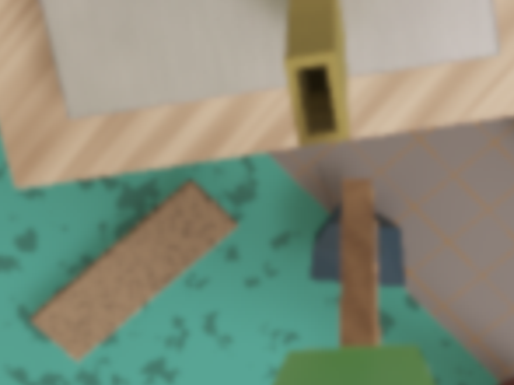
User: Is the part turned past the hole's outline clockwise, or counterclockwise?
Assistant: clockwise
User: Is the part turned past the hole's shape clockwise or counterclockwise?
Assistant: clockwise
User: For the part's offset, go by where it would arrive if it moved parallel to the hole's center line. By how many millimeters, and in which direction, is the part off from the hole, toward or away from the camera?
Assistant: 20 mm away from the camera
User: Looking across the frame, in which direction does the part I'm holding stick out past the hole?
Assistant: To the right.
